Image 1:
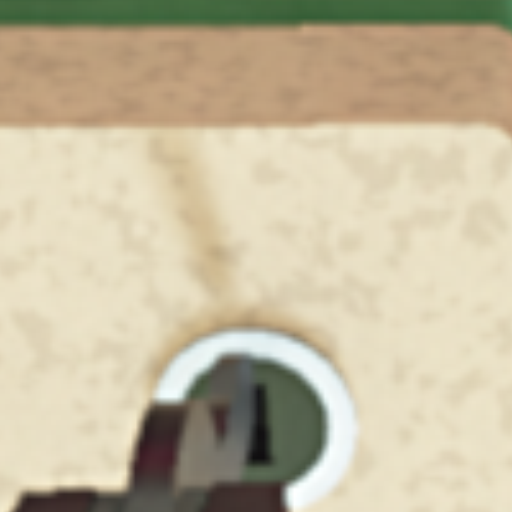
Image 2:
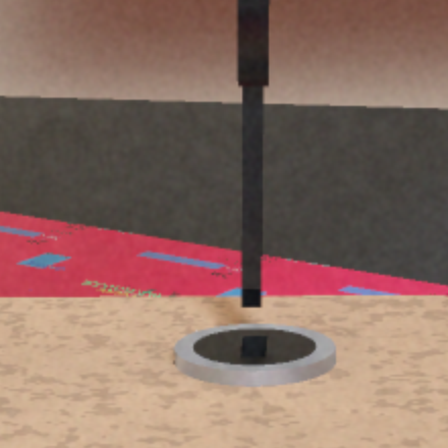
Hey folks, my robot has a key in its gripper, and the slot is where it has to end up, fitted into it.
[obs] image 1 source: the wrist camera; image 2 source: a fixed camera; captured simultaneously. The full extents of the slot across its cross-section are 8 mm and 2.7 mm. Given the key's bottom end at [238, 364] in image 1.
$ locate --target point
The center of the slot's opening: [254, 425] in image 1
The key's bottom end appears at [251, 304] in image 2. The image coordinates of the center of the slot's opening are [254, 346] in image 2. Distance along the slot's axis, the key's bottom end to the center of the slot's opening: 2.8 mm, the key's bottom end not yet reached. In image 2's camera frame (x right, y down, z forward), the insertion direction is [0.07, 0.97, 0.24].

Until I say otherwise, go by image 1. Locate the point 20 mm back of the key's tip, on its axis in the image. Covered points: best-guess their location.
[213, 469]
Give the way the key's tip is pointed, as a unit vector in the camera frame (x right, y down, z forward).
[-0.05, -0.51, 0.86]
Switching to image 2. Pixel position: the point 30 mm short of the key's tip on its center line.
[253, 45]
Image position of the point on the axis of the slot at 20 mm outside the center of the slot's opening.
[250, 171]
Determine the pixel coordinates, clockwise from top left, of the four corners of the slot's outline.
[243, 335], [267, 335], [265, 357], [240, 357]
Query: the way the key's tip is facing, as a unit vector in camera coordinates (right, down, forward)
[0.04, 0.97, 0.25]
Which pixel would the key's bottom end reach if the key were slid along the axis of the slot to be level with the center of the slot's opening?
[252, 328]
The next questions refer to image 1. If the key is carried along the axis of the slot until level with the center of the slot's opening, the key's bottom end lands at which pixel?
[242, 351]
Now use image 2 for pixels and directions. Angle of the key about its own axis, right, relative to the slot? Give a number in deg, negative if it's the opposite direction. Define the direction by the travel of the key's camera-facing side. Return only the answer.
1.5
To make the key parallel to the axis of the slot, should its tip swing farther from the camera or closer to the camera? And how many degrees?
Closer, 0.1°
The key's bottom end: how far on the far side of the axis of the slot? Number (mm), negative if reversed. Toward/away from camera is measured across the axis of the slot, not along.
7.0
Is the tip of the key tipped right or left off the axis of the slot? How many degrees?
Left, 1.5°
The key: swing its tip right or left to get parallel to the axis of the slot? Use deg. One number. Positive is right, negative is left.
1.5
